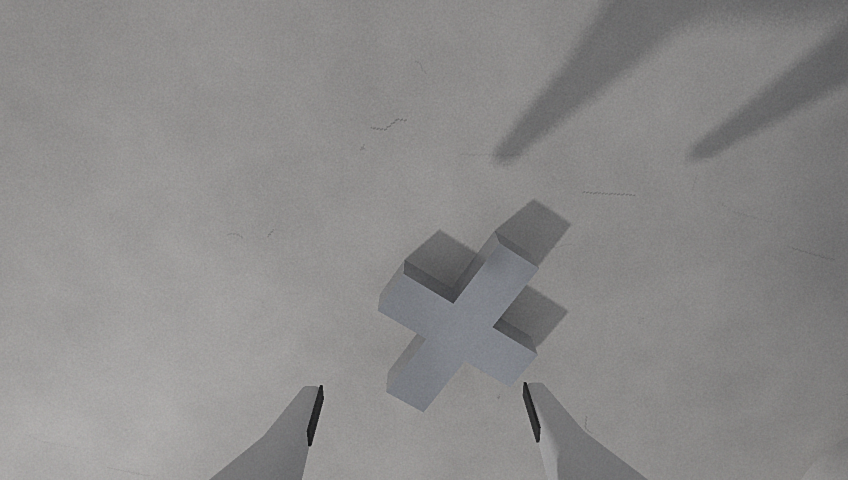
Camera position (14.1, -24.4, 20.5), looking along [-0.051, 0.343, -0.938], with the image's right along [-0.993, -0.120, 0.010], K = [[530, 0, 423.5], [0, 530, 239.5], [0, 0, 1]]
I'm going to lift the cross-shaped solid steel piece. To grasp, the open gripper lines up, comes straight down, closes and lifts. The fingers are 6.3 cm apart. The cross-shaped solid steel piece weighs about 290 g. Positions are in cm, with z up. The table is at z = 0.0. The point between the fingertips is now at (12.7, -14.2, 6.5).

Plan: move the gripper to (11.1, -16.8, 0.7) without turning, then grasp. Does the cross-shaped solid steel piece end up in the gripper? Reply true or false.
false
